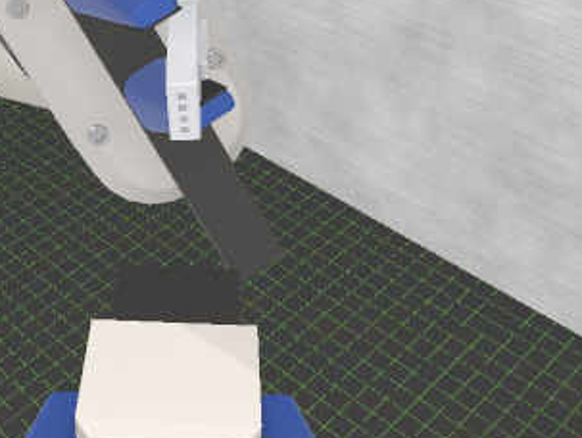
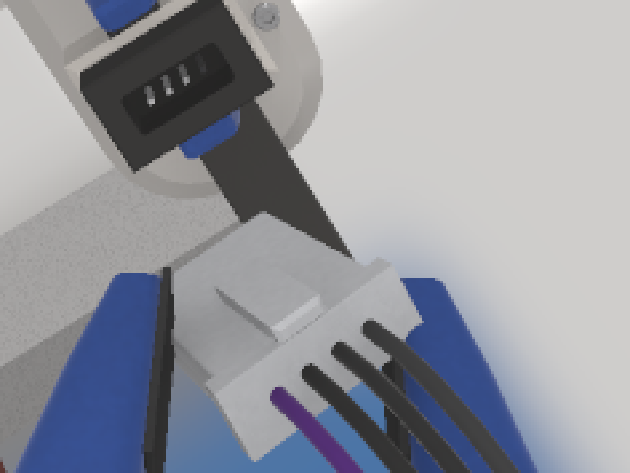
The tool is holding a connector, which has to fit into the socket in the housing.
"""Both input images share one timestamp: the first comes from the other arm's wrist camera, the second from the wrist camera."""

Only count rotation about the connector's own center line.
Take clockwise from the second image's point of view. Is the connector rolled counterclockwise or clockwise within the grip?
Counterclockwise

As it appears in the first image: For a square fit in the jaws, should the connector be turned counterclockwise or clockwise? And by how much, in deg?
30° counterclockwise

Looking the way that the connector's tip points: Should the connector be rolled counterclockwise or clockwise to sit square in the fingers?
Clockwise
